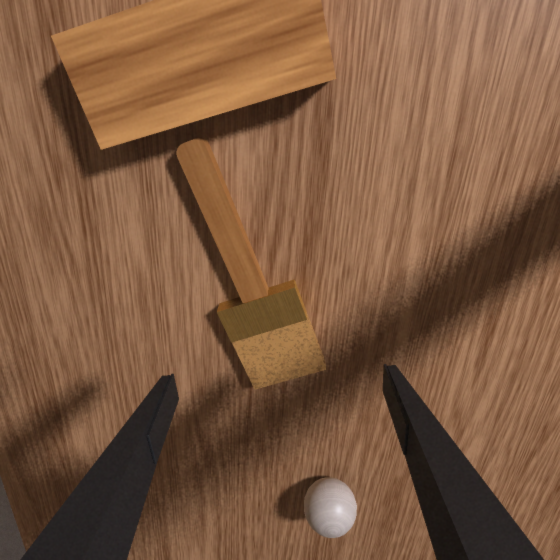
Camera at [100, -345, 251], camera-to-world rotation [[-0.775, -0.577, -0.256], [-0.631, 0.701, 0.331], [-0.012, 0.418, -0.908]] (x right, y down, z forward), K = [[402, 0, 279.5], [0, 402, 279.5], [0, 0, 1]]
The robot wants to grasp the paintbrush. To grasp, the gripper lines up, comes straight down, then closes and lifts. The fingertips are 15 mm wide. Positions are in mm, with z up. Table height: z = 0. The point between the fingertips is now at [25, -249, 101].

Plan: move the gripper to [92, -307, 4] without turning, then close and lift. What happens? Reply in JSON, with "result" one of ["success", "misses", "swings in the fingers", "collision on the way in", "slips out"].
{"result": "success"}

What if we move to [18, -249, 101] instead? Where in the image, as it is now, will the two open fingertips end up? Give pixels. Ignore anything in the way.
[189, 394] and [393, 385]

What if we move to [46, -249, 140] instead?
[103, 427] and [366, 416]

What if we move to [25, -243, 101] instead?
[169, 394] and [372, 386]

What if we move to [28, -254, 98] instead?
[178, 372] and [383, 363]
